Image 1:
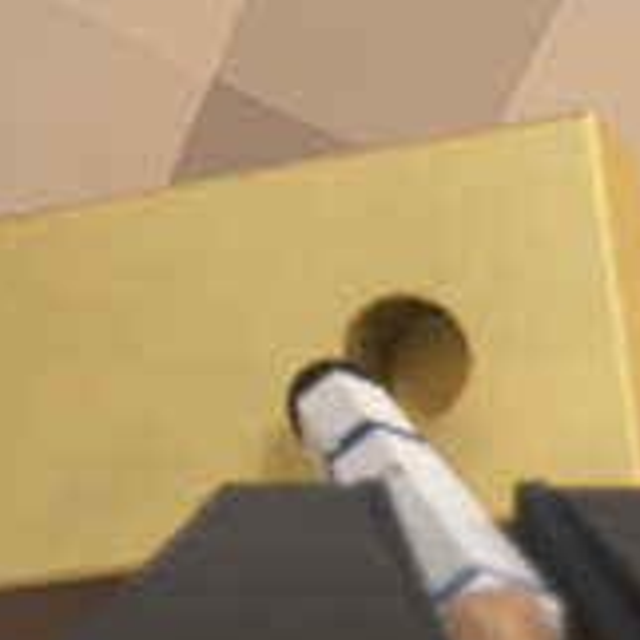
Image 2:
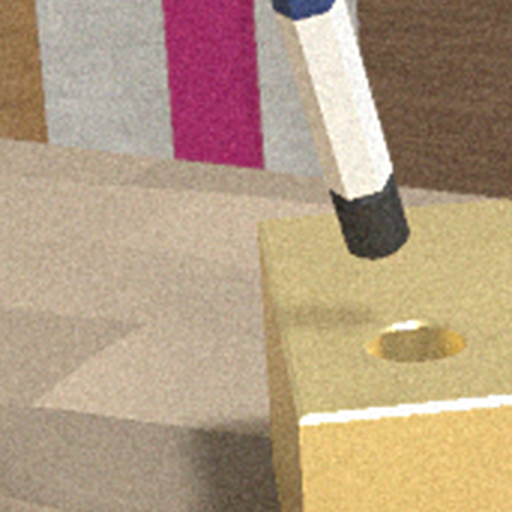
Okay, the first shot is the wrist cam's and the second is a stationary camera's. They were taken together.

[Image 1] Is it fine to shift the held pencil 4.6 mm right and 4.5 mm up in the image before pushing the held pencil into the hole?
No. Tilt the held pencil's rear end 18° left and 10° up in the image, pivoting on its leading end. Then make that move, and push it straight in.
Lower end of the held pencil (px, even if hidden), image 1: (330, 401)
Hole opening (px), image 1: (404, 360)
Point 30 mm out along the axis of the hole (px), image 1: (338, 343)
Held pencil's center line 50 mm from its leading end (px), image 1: (389, 490)
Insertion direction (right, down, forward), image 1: [0.35, 0.00, 0.93]
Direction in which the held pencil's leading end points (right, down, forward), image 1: [0.05, -0.17, 0.98]
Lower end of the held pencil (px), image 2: (379, 243)
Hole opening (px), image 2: (416, 341)
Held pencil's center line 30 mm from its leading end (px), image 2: (326, 64)
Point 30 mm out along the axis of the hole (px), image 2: (407, 130)
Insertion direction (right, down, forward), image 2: [0.01, 0.95, 0.32]
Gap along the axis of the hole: 12.6 mm
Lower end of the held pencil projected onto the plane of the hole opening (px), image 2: (383, 330)
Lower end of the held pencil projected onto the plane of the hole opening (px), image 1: (358, 405)
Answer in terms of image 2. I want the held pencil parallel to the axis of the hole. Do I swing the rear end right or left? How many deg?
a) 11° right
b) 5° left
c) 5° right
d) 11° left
a
